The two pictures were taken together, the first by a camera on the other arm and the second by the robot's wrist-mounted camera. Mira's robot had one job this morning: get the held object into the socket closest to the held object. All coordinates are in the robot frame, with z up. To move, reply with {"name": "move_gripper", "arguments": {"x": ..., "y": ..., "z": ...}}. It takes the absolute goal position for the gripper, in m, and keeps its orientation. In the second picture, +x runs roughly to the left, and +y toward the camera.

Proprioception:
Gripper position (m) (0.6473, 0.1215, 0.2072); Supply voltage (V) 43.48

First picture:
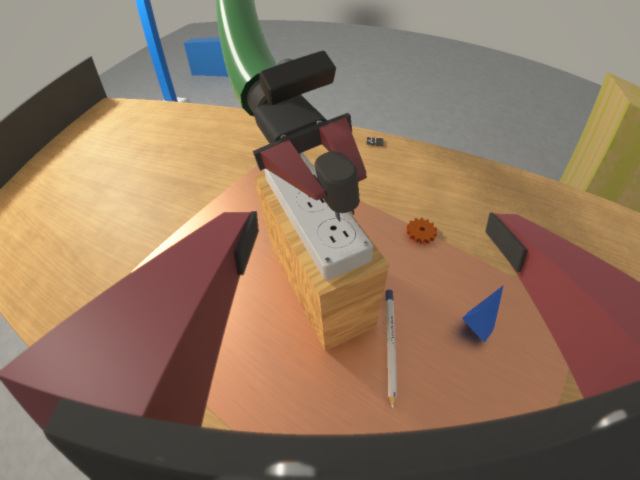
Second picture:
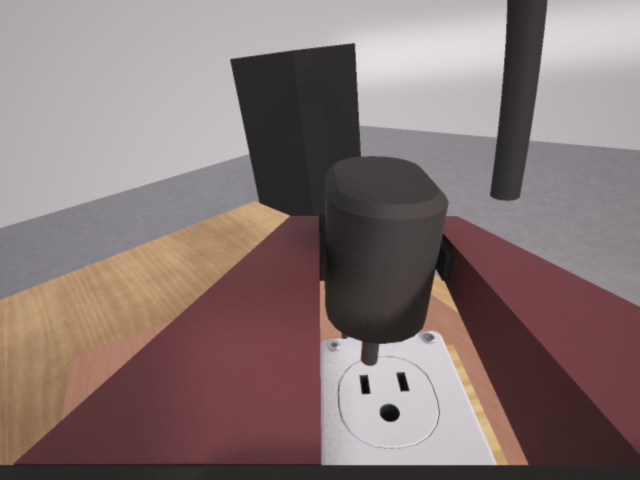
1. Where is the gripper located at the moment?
(0.6473, 0.1215, 0.2072)
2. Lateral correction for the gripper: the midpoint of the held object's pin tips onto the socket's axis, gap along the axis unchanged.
{"name": "move_gripper", "arguments": {"x": 0.6418, "y": 0.1216, "z": 0.2072}}
